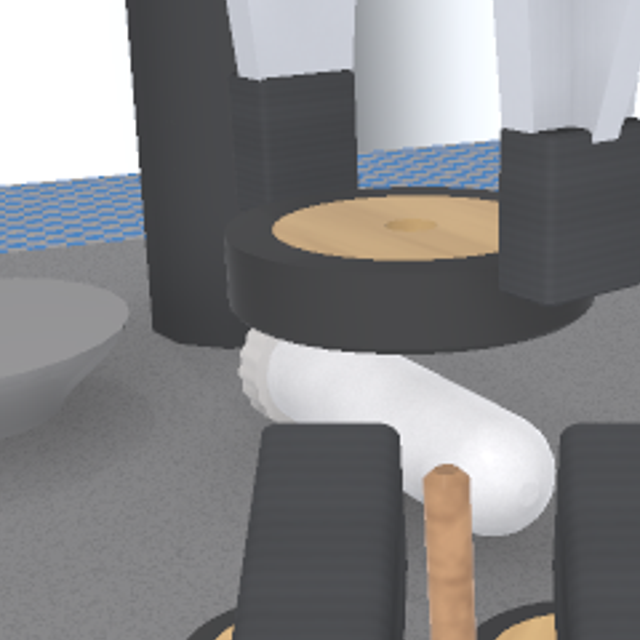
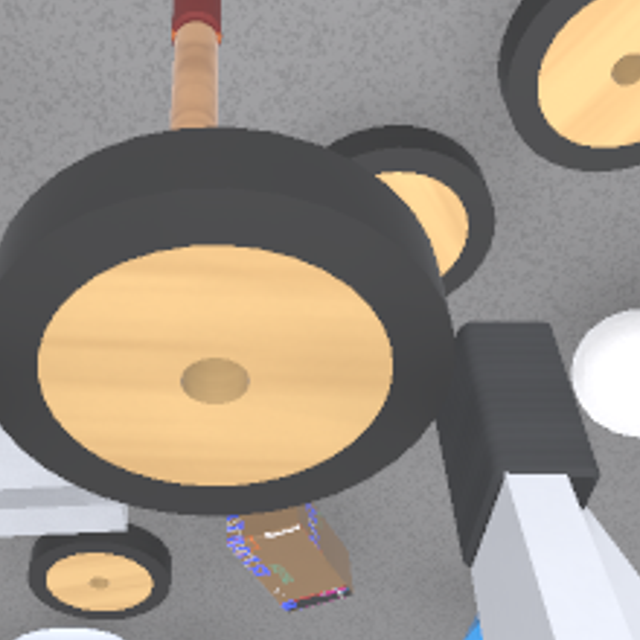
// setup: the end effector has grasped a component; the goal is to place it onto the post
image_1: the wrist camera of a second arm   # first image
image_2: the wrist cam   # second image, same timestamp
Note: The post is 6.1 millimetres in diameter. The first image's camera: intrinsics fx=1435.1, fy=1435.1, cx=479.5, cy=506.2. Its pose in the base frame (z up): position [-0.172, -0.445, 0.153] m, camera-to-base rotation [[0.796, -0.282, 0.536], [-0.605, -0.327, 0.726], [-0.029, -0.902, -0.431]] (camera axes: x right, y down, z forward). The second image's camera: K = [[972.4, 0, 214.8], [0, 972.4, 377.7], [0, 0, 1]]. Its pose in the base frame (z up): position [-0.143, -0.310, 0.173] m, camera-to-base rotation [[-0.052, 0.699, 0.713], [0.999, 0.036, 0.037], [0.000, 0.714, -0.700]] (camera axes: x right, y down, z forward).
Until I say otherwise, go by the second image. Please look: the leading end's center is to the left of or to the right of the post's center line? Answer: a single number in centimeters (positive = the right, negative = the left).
0.3
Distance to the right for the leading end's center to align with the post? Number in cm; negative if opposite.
-0.3
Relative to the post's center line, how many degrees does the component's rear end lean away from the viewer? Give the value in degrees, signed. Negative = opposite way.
2.1
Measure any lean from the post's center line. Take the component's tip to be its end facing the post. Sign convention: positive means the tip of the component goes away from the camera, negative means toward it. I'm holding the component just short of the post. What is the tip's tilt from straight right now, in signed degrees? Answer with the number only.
-2.1
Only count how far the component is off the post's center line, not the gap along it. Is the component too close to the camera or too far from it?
Too close
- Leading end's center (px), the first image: (413, 299)
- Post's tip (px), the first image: (446, 469)
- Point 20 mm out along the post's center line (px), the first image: (439, 318)
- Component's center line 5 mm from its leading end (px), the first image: (412, 259)
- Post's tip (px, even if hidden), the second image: (191, 197)
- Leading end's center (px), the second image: (215, 313)
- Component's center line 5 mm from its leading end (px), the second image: (215, 349)
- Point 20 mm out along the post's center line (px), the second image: (188, 313)
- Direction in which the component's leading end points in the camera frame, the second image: [0.00, -0.74, 0.67]
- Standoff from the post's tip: 2.2 cm
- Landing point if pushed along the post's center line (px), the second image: (215, 184)
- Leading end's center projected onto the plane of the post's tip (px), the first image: (421, 467)
